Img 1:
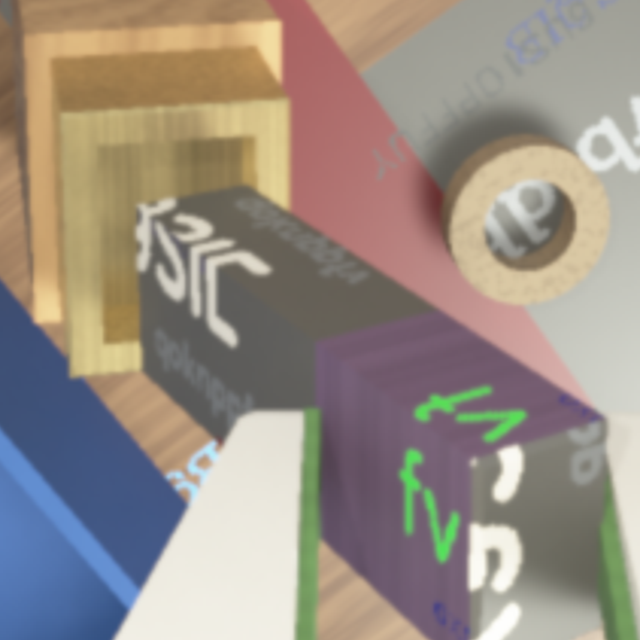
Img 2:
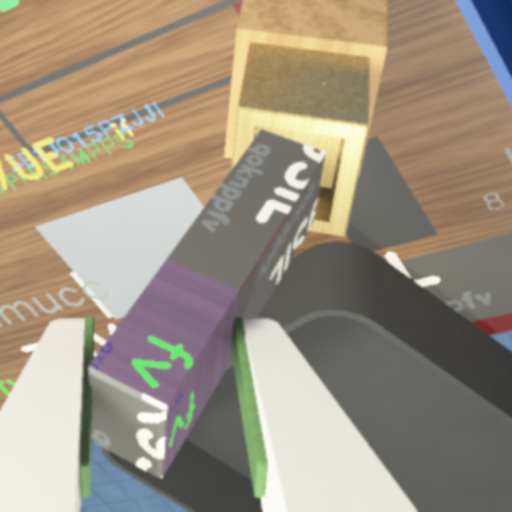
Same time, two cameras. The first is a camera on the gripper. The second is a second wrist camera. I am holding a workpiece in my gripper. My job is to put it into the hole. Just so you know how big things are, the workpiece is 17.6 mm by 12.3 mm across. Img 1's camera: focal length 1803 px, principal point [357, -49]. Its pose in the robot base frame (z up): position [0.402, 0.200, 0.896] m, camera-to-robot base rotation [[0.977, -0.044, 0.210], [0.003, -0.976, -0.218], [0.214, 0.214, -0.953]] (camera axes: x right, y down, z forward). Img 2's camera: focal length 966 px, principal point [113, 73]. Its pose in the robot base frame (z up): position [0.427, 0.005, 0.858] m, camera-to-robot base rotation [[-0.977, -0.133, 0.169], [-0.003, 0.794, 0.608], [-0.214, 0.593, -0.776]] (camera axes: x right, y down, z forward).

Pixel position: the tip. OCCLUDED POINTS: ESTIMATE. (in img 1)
[191, 274]

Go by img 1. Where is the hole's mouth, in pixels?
[179, 240]

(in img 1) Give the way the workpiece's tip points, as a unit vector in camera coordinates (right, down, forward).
[-0.51, -0.19, 0.84]

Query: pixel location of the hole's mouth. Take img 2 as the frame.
[293, 175]

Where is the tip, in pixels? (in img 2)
[289, 174]

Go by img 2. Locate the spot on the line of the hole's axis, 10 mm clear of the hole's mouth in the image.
[289, 213]

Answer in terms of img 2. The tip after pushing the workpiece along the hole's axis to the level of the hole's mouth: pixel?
[290, 164]

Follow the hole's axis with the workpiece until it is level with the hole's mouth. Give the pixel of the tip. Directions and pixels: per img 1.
[188, 264]

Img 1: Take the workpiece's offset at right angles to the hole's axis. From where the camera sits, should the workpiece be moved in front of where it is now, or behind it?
in front

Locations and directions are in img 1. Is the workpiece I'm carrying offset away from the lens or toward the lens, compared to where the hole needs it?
It's offset away from the lens.

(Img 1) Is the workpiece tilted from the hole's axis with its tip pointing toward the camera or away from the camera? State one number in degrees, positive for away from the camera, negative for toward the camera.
-5

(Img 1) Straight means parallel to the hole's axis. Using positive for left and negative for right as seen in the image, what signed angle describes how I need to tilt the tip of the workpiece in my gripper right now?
-18°

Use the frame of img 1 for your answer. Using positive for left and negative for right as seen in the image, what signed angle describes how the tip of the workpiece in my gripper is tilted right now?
18°

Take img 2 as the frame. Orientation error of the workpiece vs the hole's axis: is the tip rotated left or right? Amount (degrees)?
right, 18°
